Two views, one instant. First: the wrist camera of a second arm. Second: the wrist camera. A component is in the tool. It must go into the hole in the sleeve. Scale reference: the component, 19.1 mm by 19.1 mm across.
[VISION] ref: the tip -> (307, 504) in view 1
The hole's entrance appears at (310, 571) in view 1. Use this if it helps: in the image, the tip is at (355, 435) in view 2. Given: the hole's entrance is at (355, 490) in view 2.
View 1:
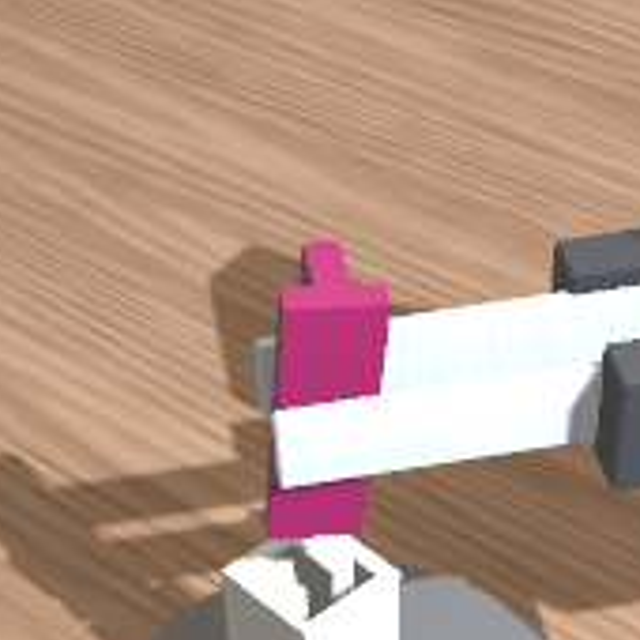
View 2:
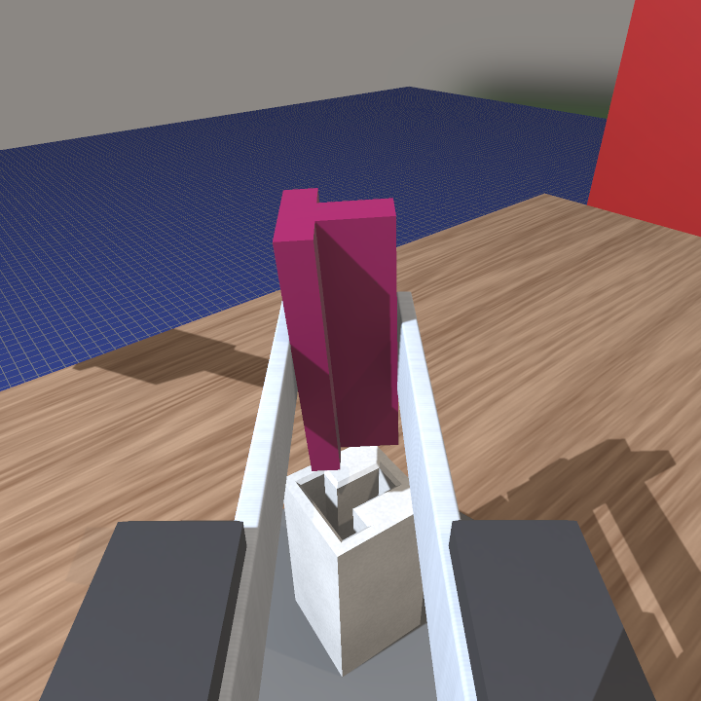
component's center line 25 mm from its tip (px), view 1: (316, 407)
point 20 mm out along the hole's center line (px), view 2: (354, 429)
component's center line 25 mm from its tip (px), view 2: (348, 350)
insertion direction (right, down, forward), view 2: [0.01, 0.83, 0.56]
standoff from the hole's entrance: 18 mm
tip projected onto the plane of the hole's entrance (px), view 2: (355, 490)
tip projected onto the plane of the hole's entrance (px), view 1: (310, 570)

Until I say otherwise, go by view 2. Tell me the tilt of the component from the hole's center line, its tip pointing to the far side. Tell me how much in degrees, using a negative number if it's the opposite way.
+6

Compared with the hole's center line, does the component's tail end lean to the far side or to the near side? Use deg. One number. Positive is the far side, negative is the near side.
-6

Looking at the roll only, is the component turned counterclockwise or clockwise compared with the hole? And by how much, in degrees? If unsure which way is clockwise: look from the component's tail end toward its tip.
33° clockwise

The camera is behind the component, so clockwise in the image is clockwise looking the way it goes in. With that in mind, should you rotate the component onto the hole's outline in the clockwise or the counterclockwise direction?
Rotate it in the counterclockwise direction.

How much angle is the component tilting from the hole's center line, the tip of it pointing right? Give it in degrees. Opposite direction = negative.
+3

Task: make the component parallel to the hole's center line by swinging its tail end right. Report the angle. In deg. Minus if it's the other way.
+3
